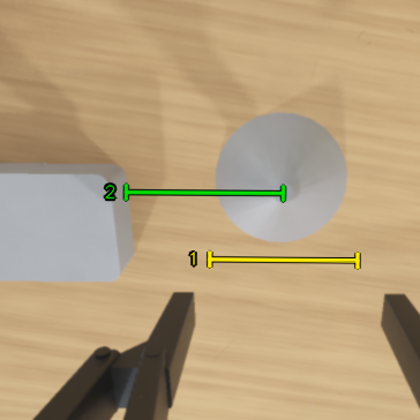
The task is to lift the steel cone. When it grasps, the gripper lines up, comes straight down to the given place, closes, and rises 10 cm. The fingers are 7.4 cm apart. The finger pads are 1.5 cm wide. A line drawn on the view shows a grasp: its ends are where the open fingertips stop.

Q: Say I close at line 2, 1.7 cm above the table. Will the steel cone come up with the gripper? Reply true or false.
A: false
